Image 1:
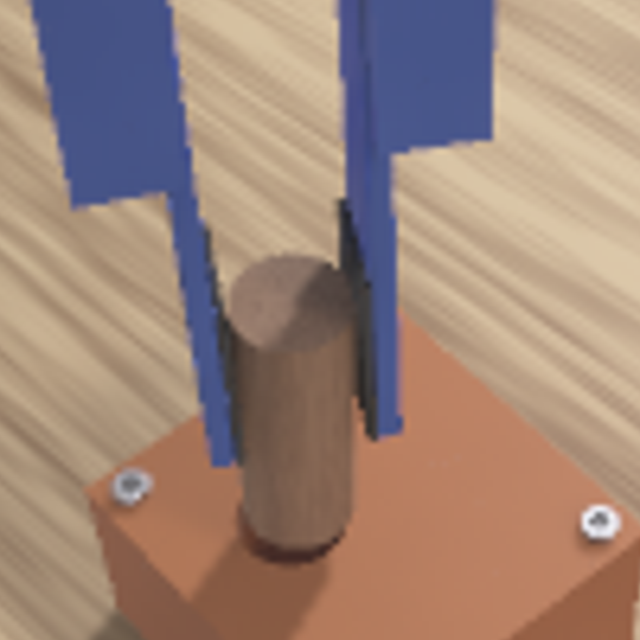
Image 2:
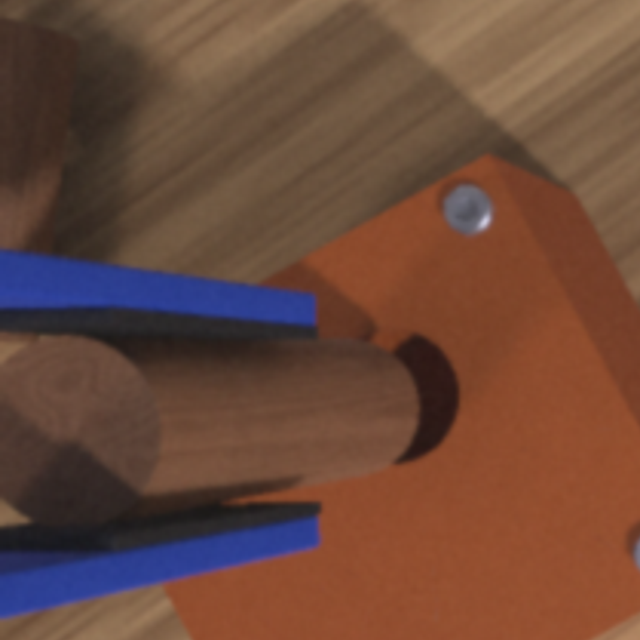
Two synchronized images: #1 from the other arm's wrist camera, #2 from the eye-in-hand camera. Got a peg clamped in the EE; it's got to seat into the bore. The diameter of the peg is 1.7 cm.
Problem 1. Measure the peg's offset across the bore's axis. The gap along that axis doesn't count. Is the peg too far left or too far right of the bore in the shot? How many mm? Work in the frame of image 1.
Right, 2 mm

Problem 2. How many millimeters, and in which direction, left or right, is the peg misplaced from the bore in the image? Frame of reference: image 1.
2 mm, right

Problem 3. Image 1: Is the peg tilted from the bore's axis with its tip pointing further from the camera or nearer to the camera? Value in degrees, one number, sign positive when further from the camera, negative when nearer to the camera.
2

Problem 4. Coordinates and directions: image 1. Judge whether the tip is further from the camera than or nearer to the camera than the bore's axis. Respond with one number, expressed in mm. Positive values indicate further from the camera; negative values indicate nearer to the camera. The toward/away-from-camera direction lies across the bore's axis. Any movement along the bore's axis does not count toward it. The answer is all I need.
-2
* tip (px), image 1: (299, 500)
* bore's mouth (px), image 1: (291, 518)
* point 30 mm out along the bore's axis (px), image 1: (276, 397)
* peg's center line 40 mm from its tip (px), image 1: (292, 334)
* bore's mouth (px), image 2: (392, 396)
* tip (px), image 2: (351, 407)
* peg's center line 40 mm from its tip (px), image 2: (122, 428)
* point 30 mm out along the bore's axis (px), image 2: (258, 397)
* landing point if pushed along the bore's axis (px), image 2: (377, 407)
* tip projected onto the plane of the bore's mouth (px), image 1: (302, 526)

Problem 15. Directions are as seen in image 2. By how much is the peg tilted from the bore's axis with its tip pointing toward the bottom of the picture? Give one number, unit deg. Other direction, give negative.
-2

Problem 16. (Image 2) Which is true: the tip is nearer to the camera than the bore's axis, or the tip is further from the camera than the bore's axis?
further
